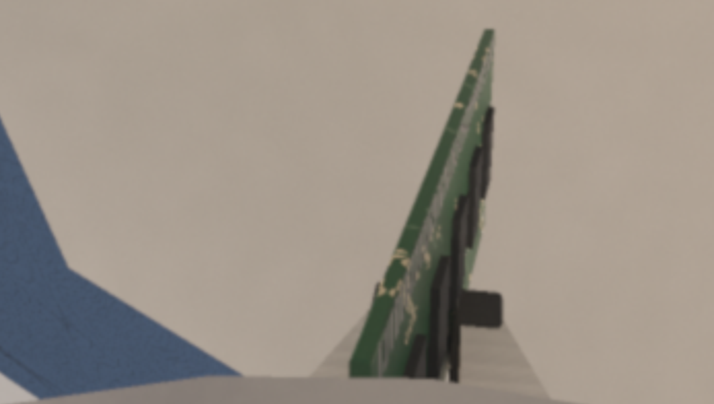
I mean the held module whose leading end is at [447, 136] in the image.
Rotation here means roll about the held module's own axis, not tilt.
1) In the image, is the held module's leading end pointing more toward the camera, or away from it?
toward

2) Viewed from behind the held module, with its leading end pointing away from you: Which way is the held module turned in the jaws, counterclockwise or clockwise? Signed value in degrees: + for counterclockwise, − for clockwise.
6
